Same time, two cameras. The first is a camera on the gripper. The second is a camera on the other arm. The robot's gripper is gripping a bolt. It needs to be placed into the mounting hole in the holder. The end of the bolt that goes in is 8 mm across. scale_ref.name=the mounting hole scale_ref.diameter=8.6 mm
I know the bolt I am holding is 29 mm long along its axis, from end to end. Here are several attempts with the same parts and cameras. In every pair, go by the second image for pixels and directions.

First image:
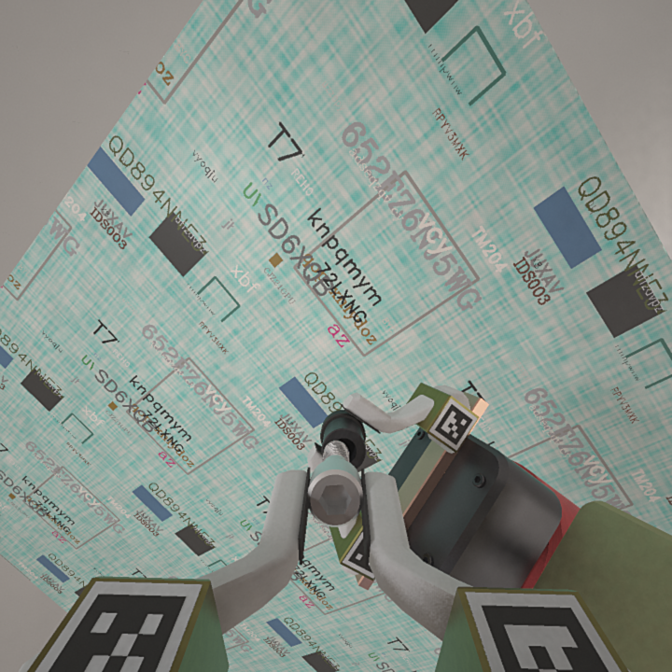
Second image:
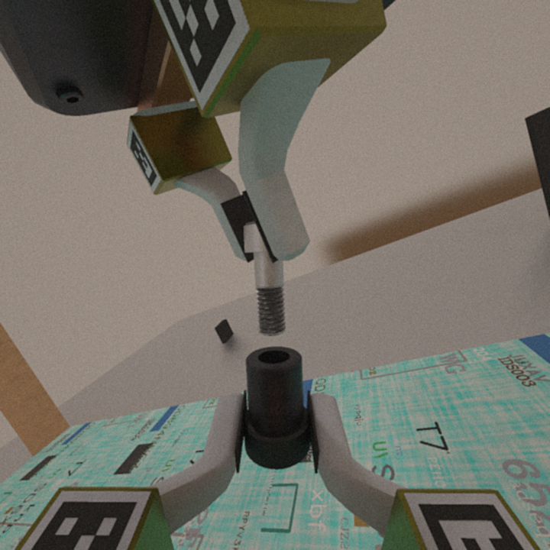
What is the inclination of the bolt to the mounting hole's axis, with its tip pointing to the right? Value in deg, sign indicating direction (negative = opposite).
0
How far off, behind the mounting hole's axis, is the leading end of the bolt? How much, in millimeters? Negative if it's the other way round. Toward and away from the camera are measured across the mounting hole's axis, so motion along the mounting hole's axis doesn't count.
2.9
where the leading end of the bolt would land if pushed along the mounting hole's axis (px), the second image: (272, 352)
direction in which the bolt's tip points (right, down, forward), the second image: [0.04, 1.00, 0.09]

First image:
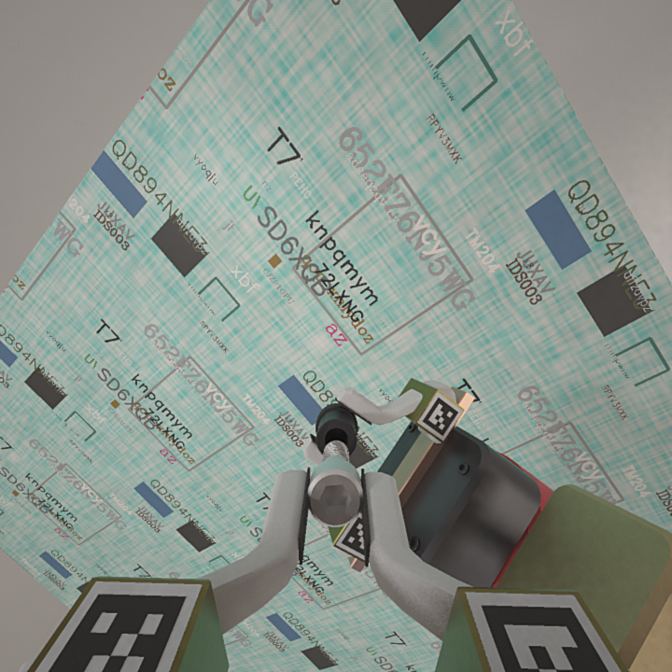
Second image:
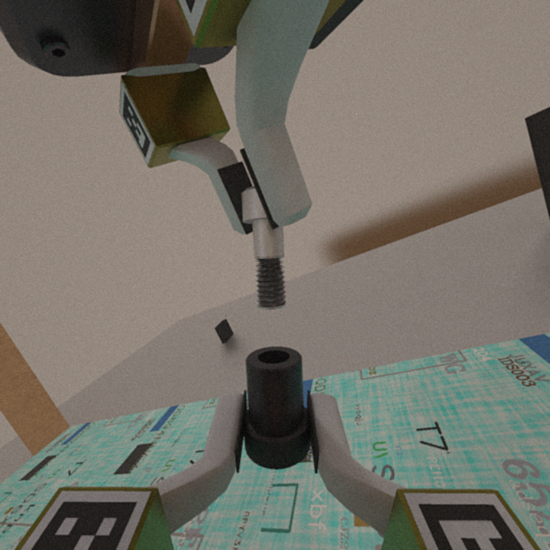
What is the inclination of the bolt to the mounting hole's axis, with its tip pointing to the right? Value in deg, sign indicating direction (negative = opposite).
0
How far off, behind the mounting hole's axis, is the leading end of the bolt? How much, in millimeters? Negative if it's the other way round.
0.0
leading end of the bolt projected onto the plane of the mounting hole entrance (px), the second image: (273, 356)
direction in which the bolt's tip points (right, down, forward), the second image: [0.04, 1.00, 0.09]

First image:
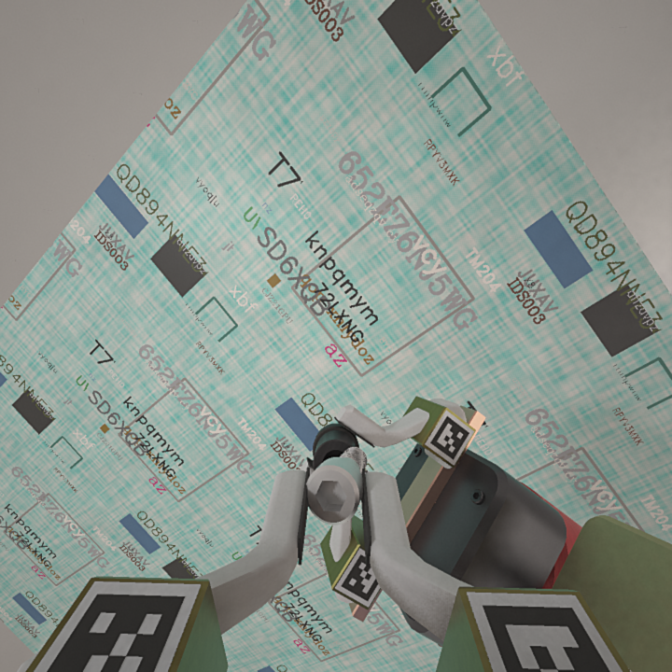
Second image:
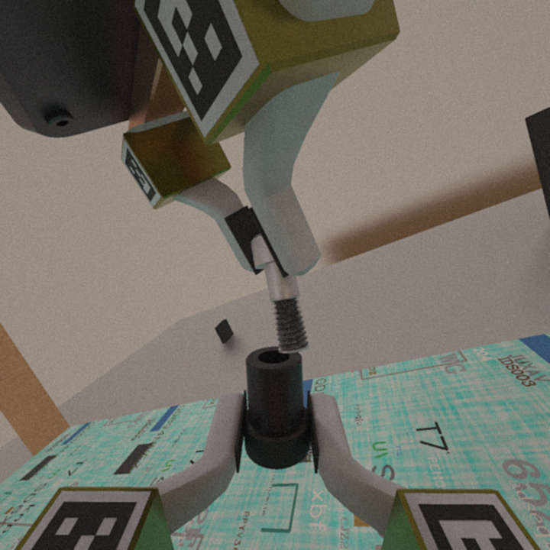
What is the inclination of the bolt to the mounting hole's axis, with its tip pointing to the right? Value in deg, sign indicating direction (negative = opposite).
8
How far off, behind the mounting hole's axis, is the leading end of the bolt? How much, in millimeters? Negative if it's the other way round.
-3.6
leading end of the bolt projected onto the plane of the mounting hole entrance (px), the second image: (294, 361)
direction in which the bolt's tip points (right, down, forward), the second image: [0.17, 0.98, -0.11]
